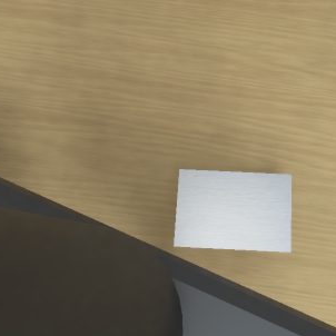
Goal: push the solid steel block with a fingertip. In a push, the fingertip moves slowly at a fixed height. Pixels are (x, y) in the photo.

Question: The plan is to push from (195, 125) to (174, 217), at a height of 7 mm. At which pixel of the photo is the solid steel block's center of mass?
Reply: (232, 212)

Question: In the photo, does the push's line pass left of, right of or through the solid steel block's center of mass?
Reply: Left of it

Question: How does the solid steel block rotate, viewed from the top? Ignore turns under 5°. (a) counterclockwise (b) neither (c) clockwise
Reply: a
